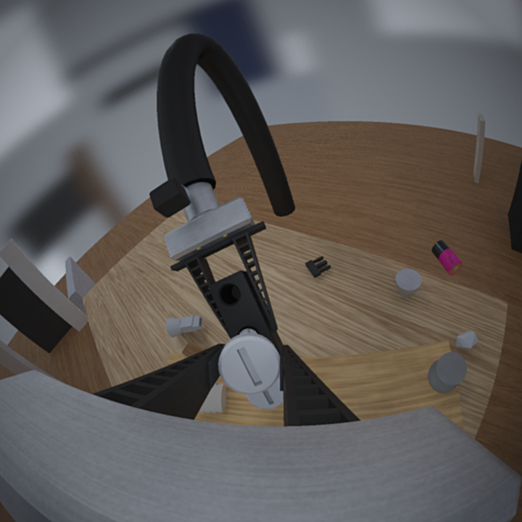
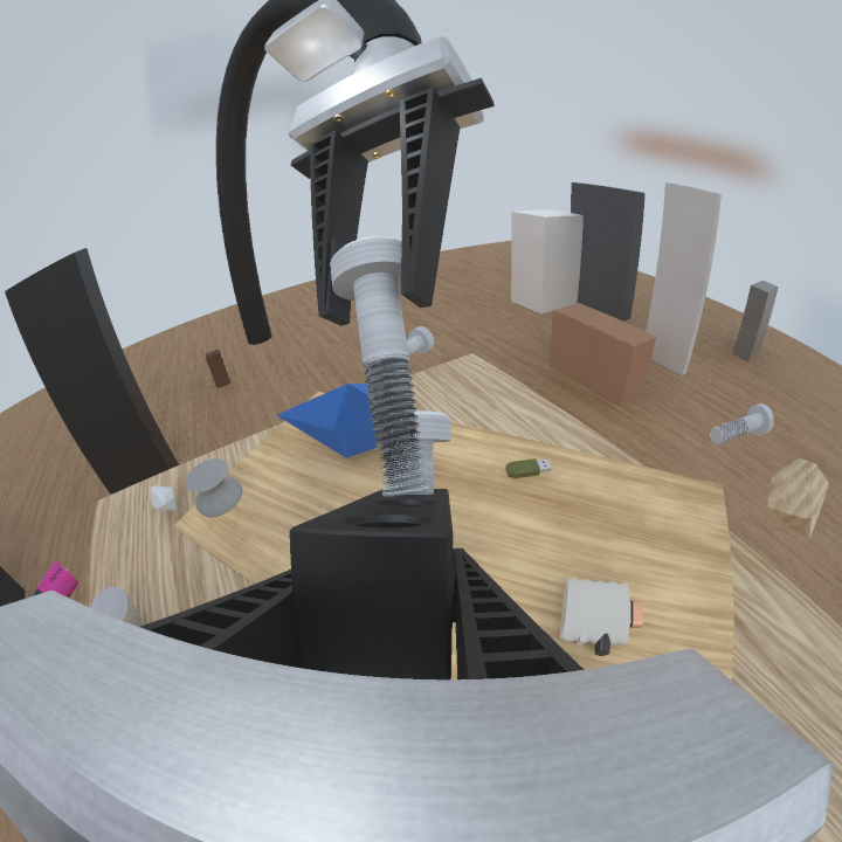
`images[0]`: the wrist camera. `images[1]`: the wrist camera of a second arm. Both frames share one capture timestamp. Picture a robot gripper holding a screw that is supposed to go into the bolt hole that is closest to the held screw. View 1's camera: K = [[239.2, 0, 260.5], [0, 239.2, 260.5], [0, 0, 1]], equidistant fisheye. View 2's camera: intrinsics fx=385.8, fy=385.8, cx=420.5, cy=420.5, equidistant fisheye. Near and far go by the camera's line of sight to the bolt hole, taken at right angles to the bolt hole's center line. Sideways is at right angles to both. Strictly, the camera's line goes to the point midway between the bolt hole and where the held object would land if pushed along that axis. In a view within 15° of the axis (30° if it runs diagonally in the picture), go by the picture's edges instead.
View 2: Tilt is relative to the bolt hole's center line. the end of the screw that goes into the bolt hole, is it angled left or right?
right
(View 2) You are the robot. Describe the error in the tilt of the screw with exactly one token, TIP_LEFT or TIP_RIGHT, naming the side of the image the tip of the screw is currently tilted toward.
TIP_RIGHT
